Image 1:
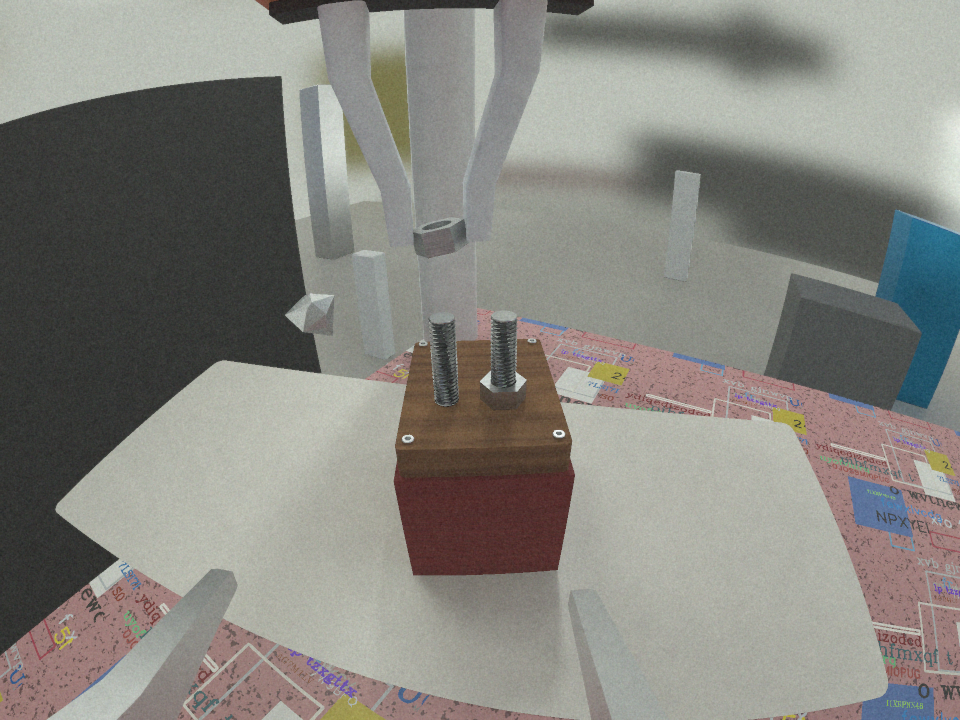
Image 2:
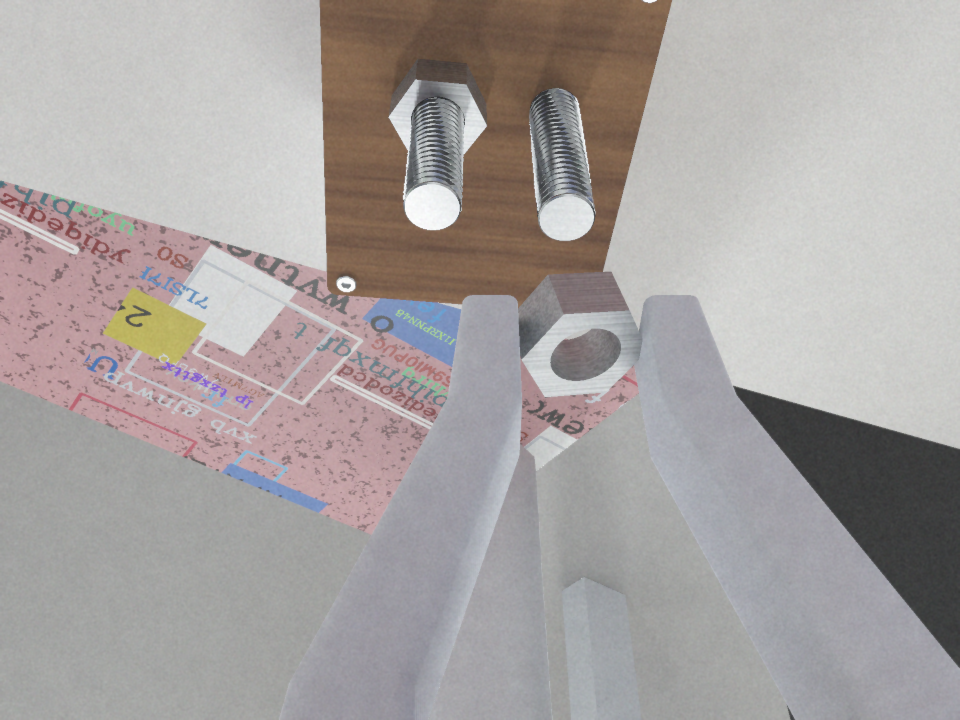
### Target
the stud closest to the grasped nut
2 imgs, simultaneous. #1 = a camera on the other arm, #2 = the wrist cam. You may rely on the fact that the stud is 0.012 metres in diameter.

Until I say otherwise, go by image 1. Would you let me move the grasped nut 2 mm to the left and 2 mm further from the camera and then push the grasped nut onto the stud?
Not yet. Tilt the grasped nut's rear end 11° to the right, pivoting on its leading end. Then make that move, and slide it straight on.
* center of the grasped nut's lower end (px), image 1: (442, 248)
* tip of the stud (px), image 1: (441, 317)
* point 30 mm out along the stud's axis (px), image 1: (438, 250)
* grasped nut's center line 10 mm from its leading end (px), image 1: (436, 225)
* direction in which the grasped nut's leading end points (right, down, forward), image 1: [0.21, 0.85, 0.49]
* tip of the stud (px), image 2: (566, 219)
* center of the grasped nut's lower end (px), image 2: (569, 314)
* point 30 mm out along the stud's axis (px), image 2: (578, 319)
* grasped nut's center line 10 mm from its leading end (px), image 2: (585, 354)
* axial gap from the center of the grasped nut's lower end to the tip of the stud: 31 mm
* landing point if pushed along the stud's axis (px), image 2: (558, 210)
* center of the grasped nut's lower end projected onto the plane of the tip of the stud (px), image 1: (446, 318)
